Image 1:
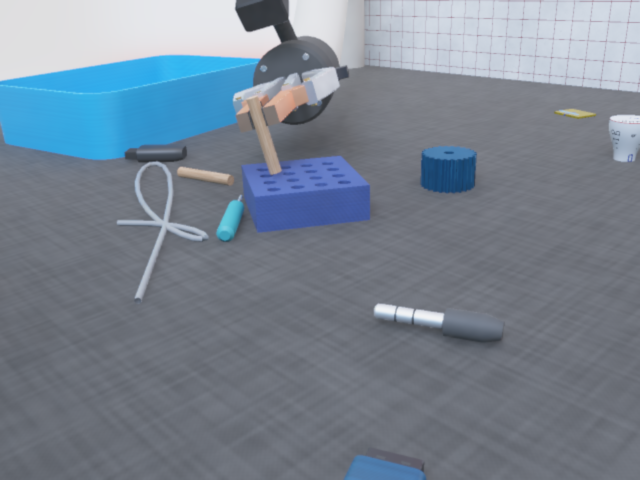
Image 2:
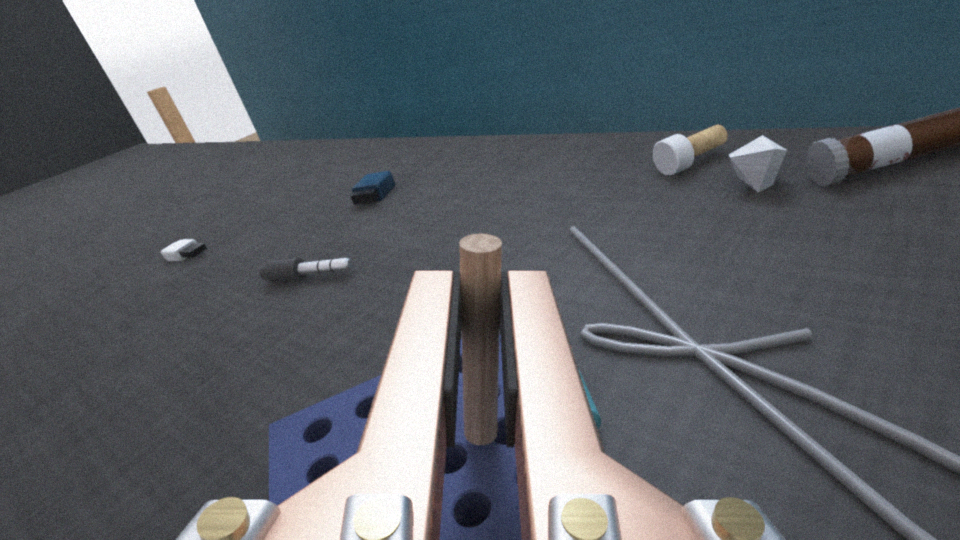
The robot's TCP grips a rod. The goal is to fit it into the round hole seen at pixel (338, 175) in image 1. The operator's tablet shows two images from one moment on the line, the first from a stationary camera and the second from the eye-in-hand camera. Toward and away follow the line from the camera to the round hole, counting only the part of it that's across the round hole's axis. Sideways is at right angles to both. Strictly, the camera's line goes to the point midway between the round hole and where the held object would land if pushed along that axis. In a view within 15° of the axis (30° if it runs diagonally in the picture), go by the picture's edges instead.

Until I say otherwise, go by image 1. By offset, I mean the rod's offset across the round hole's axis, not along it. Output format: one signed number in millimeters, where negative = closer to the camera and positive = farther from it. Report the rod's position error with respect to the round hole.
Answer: 5.9
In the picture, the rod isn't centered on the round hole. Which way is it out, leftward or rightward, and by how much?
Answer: Leftward, 39.4 mm
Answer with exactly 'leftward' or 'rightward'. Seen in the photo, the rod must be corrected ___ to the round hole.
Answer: rightward
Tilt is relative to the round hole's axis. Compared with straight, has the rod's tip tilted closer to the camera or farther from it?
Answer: Closer to the camera.
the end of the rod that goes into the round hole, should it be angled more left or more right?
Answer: left
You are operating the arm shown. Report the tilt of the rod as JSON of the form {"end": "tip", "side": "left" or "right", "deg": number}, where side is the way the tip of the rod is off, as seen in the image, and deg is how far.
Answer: {"end": "tip", "side": "right", "deg": 14}
